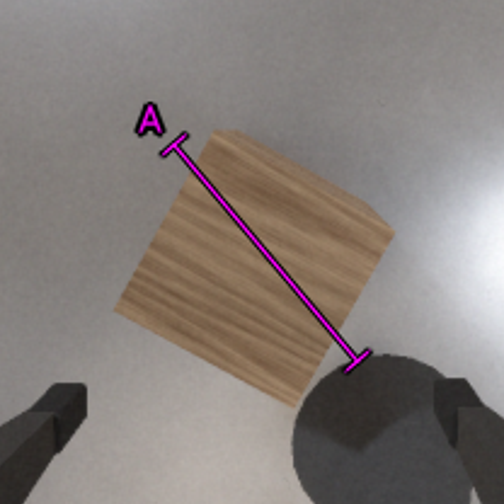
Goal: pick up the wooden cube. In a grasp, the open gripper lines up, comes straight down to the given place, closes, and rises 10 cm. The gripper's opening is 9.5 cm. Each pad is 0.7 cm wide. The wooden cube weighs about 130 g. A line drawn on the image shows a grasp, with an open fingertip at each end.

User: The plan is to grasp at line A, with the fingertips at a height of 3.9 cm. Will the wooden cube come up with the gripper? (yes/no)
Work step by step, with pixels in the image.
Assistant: Open fingertips: [174, 144] and [357, 361]
Way in: clear.
The fingers overlap it by 2.1 cm from their tips.
Width at the pads: 6.6 cm
Once gripped, the pads press on it about 20° from head-on.
Weight: about 130 g
Center of mass: [261, 247], 0.4 cm horizontally from the middle of where it's gripped
The pads can hold that.
Answer: yes
